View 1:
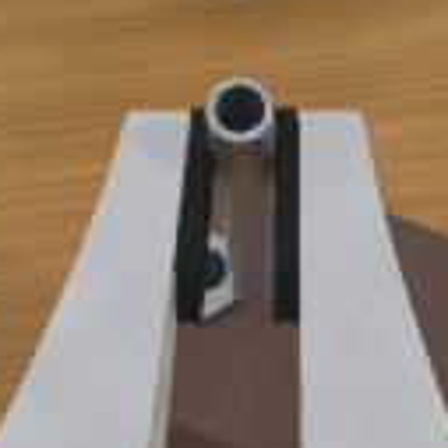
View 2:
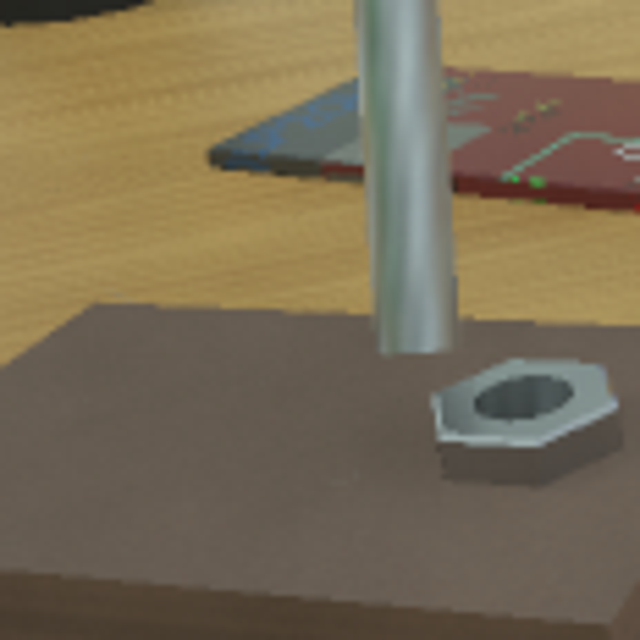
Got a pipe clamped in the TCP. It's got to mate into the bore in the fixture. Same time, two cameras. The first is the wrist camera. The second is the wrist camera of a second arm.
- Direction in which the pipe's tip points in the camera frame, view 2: [0.07, 1.00, -0.01]
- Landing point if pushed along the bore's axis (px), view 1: (254, 296)
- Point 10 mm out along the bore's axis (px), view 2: (505, 273)
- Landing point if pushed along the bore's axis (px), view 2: (424, 386)
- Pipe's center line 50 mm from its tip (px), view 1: (245, 177)
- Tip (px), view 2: (418, 349)

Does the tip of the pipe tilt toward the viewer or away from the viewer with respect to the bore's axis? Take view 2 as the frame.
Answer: Toward

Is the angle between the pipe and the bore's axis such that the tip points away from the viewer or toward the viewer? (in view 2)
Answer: Toward
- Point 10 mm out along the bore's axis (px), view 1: (201, 228)
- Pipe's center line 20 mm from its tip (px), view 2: (401, 84)
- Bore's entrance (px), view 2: (523, 397)

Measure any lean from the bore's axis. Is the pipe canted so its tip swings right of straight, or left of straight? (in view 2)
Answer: Left

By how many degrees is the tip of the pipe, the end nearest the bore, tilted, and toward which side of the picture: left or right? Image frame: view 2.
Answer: 4.8° to the left
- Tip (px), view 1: (255, 284)

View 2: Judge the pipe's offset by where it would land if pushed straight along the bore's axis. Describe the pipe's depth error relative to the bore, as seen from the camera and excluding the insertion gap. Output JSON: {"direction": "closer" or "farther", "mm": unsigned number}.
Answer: {"direction": "farther", "mm": 4.8}
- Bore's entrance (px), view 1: (200, 268)

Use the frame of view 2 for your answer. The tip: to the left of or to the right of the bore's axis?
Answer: Left

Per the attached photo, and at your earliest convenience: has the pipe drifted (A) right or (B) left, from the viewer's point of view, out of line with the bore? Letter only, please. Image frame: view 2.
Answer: B

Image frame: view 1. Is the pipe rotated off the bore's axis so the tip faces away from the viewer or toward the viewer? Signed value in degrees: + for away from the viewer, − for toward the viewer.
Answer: 19.4

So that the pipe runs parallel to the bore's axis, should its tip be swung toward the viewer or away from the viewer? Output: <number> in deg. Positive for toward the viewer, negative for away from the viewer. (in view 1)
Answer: 19.4
